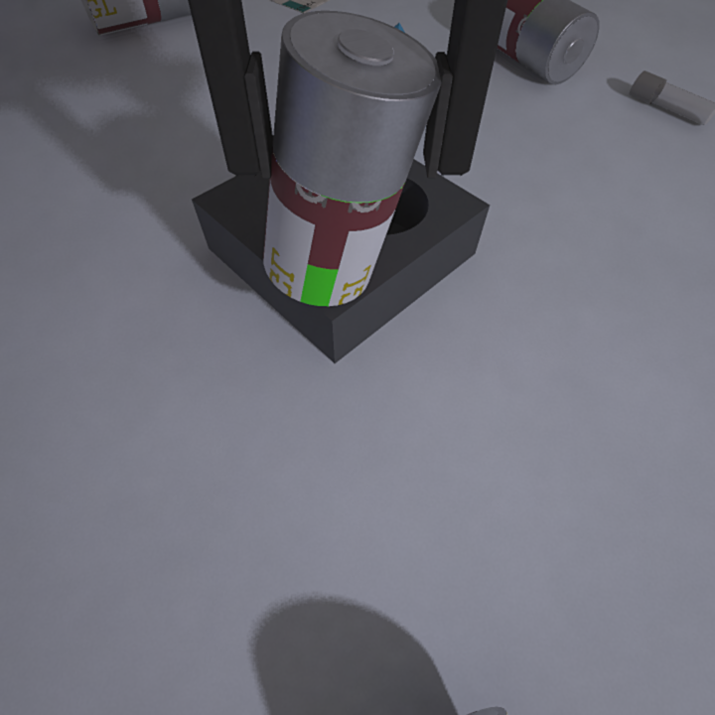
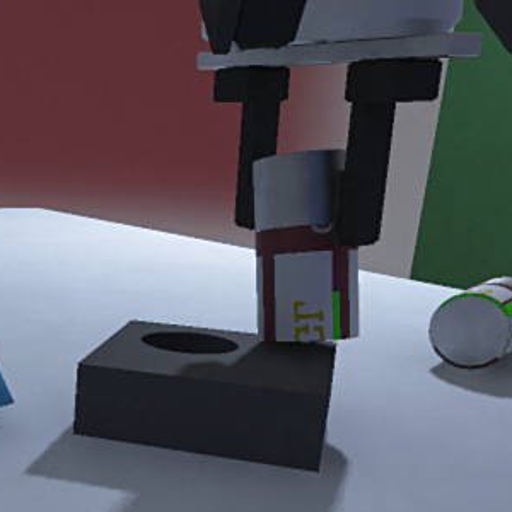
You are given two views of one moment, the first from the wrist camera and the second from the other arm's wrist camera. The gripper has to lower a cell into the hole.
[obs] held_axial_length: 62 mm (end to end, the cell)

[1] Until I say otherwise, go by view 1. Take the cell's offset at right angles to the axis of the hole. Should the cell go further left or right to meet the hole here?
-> right
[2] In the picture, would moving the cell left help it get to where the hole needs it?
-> No
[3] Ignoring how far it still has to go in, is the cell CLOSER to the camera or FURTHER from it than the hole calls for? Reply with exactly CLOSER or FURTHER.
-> CLOSER
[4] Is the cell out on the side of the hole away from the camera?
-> No
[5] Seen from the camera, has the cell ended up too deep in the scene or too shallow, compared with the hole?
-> Too shallow
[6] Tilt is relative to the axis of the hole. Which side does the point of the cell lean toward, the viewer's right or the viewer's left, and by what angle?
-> The viewer's left, 12.4°
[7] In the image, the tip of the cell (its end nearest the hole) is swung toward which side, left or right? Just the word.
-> left
